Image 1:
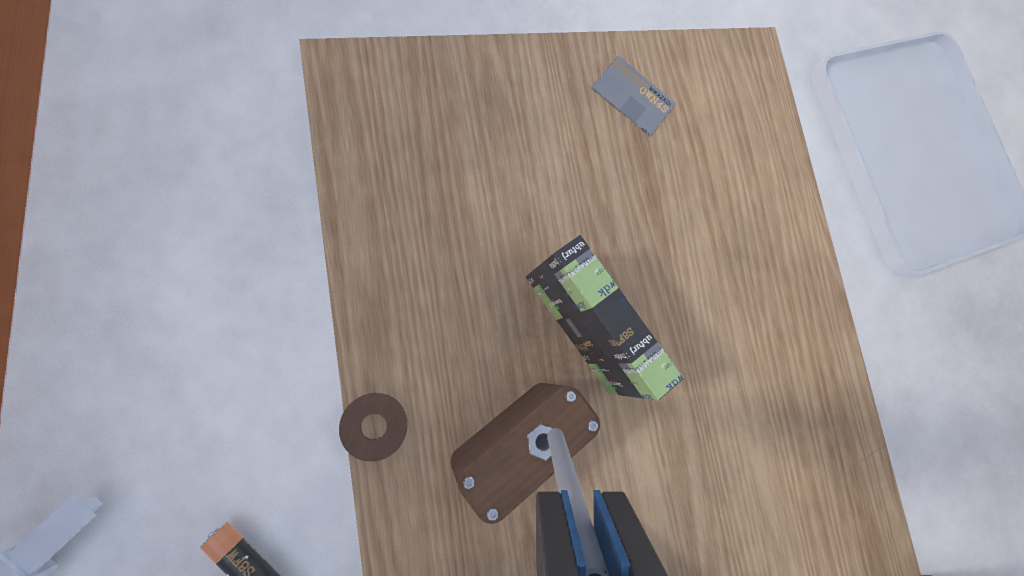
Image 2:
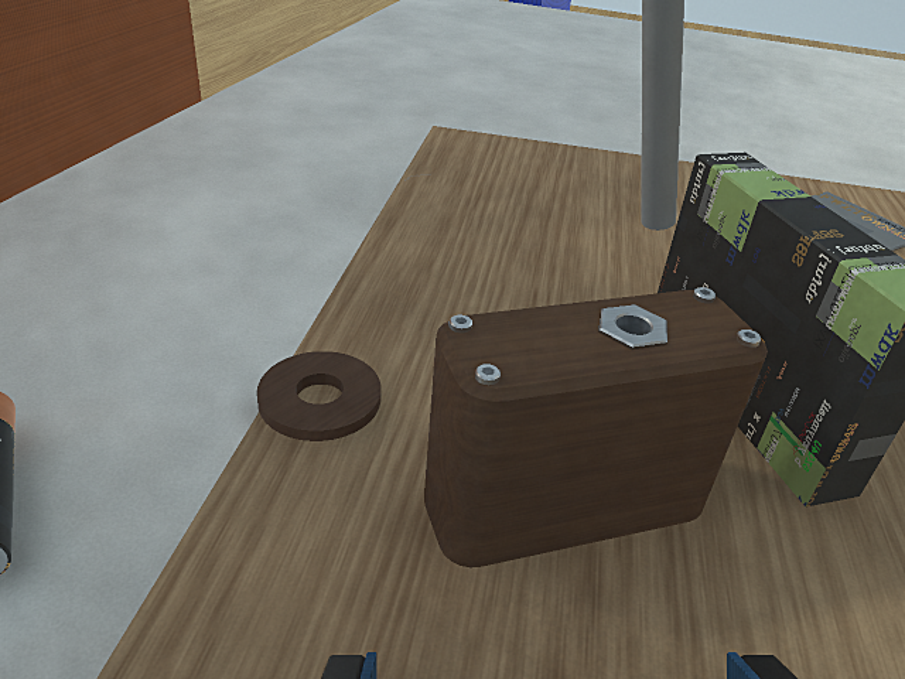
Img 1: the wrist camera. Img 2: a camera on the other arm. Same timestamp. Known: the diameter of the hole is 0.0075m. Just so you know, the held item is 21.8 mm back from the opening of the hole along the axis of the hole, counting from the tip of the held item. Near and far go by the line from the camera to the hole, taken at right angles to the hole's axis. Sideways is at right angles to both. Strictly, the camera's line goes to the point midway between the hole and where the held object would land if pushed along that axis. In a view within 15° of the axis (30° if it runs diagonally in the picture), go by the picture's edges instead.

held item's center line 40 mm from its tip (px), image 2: [662, 18]

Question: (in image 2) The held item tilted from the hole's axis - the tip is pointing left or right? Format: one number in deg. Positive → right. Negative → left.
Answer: 11
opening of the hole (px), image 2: [633, 323]
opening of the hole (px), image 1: [543, 442]
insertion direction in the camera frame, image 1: [-0.19, 0.17, 0.97]
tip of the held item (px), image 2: [658, 220]
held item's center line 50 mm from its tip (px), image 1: [569, 487]
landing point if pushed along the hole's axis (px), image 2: [634, 310]
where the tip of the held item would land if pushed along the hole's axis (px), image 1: [542, 429]

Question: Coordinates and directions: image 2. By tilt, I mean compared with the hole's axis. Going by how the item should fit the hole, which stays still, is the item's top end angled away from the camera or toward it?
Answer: The top end is angled 10 degrees toward the camera.

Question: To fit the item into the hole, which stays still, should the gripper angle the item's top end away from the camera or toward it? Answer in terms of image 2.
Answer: Angle the top end 10 degrees away from the camera.
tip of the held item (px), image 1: [555, 436]
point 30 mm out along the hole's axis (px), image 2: [668, 194]
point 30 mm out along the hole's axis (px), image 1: [563, 453]

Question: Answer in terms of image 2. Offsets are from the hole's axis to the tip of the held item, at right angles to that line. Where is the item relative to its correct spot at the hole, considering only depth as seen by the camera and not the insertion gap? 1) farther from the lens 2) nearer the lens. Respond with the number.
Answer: 1

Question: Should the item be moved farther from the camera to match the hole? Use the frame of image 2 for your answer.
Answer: No

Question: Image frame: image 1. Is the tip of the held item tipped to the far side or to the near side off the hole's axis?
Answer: far side

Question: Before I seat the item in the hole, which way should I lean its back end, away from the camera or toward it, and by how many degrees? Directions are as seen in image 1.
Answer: Away from the camera, by 5 degrees.
